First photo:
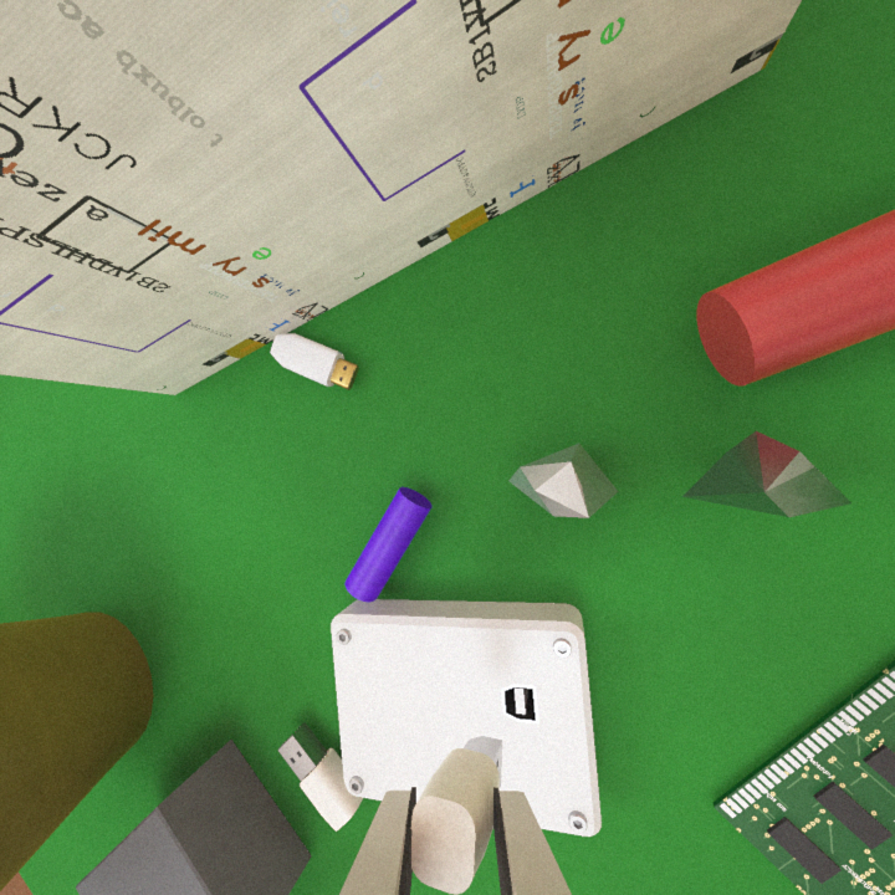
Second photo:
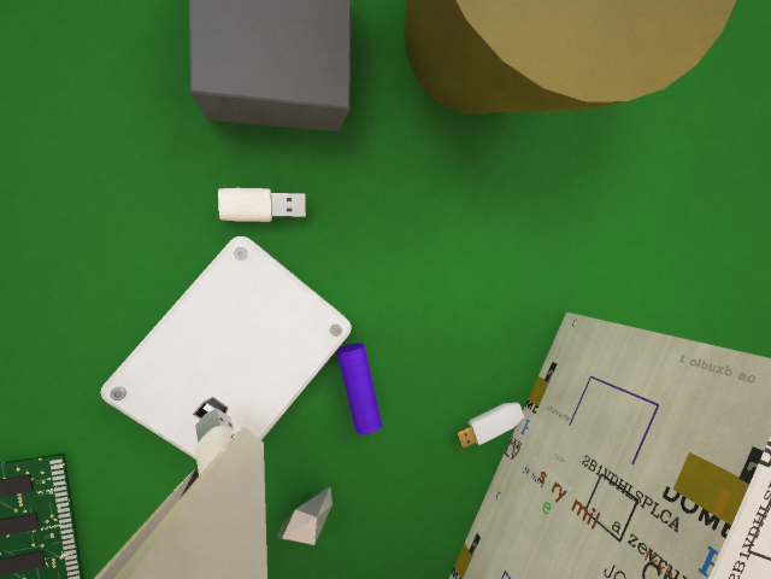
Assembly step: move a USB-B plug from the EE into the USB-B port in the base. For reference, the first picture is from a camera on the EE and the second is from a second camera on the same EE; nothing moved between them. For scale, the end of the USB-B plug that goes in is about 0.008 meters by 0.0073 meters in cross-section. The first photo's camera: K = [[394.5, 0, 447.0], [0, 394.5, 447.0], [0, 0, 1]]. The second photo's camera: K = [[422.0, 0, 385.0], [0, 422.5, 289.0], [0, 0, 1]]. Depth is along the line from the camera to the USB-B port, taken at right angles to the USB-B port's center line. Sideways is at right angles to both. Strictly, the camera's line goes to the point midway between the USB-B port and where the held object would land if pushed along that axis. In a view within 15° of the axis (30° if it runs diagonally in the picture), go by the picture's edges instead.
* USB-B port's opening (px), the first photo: (519, 703)
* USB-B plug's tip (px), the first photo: (485, 757)
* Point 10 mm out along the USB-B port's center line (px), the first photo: (515, 731)
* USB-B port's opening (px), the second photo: (212, 411)
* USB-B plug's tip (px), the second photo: (214, 421)
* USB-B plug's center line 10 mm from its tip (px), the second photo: (218, 440)
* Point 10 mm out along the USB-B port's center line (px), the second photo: (207, 423)
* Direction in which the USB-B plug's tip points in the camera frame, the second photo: [-0.46, -0.28, 0.84]
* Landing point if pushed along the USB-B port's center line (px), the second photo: (222, 399)
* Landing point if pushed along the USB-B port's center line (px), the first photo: (498, 701)
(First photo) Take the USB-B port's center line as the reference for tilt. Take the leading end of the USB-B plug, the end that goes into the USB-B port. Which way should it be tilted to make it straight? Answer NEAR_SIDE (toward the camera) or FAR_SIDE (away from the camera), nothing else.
NEAR_SIDE
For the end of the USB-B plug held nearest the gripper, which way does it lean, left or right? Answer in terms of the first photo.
left
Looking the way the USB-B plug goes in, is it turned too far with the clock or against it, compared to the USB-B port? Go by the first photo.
With it
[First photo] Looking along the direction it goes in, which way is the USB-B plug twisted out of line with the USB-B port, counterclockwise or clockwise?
It's twisted 5° clockwise out of line.
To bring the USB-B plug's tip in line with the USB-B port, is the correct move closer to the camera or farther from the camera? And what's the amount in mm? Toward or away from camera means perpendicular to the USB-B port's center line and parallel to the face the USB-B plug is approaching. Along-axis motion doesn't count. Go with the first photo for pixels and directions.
1.5 mm closer
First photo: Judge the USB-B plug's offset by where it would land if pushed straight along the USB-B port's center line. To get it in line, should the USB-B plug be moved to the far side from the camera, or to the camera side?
To the camera side, 1.5 mm.
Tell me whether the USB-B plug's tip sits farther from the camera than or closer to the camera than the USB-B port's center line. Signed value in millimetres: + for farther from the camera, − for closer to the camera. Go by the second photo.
-5.1
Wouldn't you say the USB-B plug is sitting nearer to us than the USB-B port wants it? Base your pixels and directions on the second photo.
Yes
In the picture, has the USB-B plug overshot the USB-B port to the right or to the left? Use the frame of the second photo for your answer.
It has overshot to the right.
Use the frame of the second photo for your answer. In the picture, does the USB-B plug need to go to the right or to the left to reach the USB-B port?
It needs to go to the left.
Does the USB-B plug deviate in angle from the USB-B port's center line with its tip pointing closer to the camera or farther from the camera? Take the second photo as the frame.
Closer
